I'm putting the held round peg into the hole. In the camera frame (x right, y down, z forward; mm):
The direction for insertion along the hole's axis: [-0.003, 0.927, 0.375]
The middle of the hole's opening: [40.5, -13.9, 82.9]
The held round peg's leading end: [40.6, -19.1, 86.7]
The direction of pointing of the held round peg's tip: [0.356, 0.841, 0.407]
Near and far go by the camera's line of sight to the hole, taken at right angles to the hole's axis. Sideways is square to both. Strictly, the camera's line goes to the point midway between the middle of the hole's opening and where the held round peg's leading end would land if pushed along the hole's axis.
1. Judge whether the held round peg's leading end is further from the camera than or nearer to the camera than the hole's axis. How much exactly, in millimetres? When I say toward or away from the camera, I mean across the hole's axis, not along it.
further, 5 mm
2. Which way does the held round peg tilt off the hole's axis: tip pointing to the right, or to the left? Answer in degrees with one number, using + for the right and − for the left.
+17
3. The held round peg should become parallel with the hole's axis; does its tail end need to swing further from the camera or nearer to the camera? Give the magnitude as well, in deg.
further, 13°
